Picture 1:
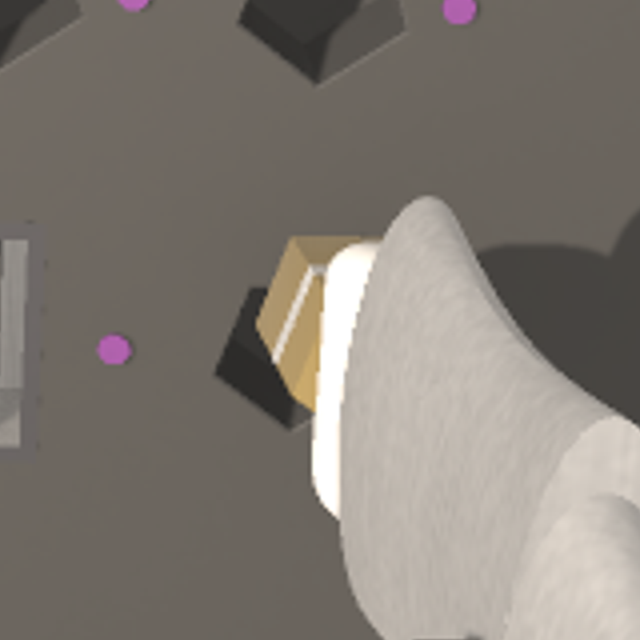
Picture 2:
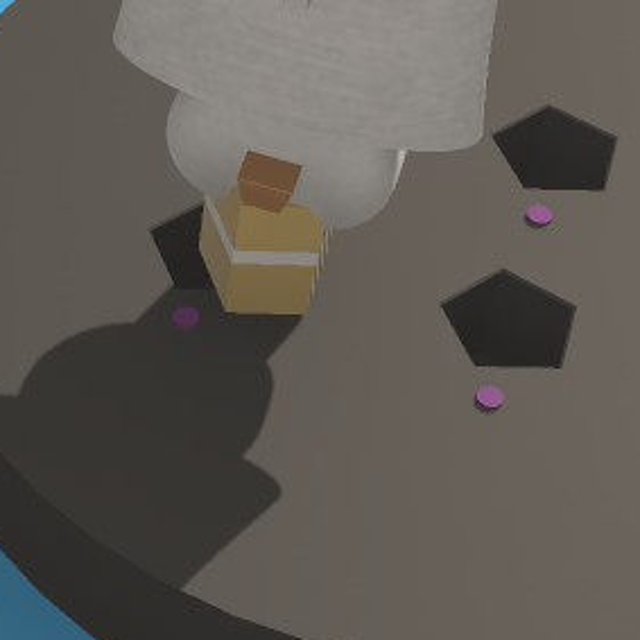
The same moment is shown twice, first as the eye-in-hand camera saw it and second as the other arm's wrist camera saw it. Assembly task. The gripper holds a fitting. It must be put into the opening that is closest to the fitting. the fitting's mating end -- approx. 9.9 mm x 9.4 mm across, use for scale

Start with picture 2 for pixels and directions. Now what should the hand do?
Tilt the fitting's back end 6 deg away from the viewer, pivoting on its tip. Shift the fitting 3.8 mm to the left and 2.6 mm away from the viewer. Then slide it straight in.
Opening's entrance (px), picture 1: (297,354)
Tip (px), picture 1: (332,297)
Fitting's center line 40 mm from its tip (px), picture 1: (511,585)
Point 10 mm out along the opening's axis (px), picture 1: (313,421)
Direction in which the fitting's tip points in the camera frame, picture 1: [-0.13, -0.26, 0.96]
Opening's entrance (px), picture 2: (216,246)
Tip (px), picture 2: (263,270)
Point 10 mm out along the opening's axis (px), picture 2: (226,148)
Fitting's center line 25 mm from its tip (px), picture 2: (305,28)
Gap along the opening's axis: 0.6 mm
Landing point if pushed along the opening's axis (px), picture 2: (262,276)
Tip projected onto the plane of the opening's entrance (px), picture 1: (331,294)
